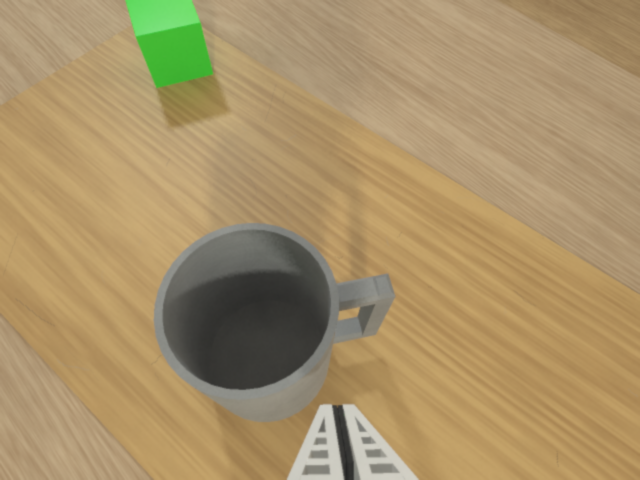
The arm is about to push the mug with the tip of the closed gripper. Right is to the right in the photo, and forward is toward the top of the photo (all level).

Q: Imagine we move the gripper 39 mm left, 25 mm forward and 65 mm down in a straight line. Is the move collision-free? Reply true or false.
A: false
